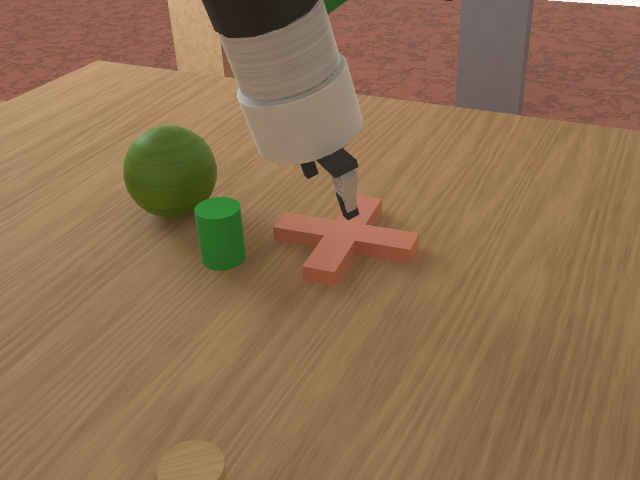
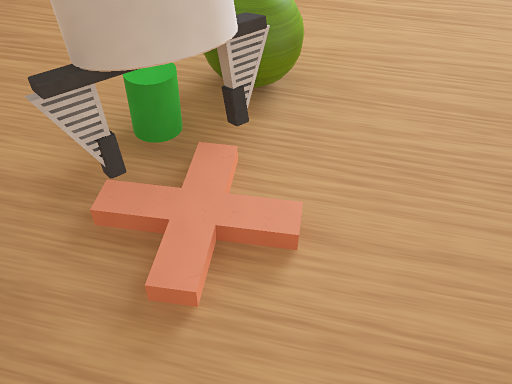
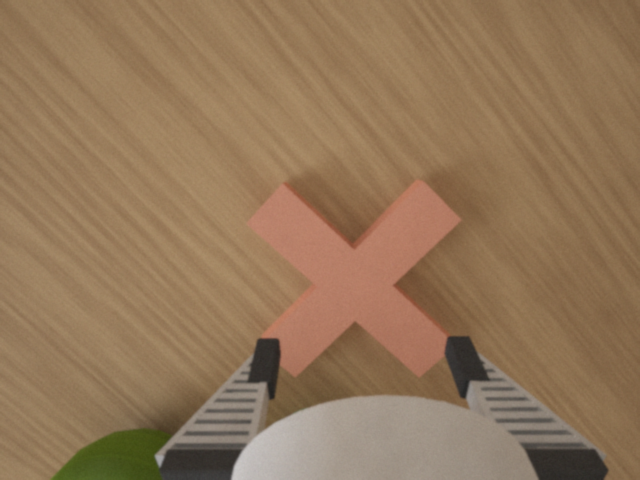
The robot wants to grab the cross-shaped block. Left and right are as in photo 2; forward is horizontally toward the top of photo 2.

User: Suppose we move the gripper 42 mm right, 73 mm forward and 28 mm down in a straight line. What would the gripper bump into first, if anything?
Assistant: The ball
